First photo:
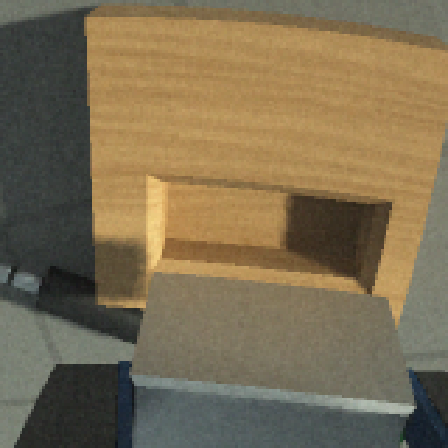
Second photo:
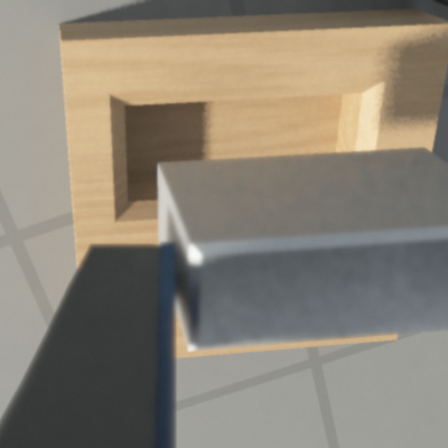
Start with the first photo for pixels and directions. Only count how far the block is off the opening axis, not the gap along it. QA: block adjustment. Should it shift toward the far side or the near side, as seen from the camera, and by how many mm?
Near side, 1 mm
